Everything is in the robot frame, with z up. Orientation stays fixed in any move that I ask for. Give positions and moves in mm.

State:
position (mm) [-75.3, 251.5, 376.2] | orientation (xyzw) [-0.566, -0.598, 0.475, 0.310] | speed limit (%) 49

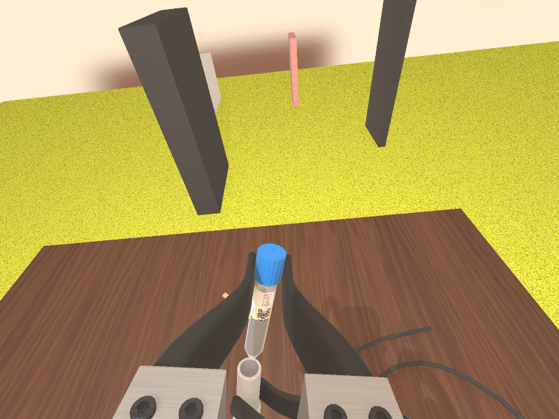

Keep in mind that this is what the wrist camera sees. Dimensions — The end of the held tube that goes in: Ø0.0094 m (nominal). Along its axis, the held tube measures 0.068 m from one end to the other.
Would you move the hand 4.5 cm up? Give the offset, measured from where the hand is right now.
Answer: [0.0, 0.0, 45.0]
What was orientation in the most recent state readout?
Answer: [-0.566, -0.598, 0.475, 0.310]
